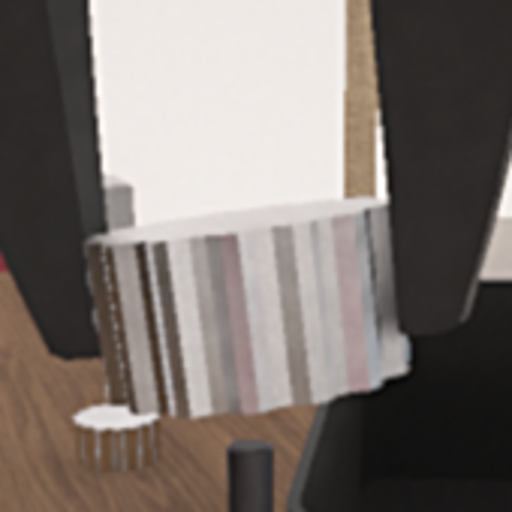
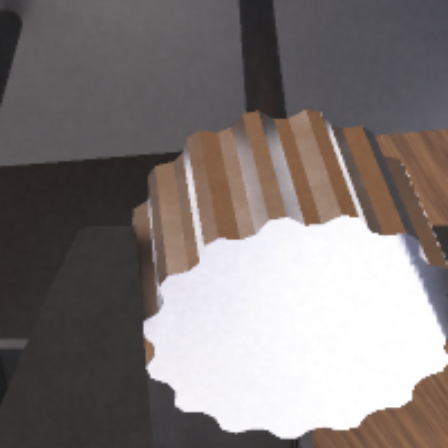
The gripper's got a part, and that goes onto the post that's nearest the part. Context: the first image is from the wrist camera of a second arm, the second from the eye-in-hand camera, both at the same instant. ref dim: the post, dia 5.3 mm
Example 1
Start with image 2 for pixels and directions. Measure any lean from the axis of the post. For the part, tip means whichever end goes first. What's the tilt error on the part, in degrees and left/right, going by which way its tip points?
6° left
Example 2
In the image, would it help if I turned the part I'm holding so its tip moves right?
Yes
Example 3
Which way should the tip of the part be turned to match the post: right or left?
Right
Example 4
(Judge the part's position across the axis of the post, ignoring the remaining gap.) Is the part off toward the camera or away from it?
away
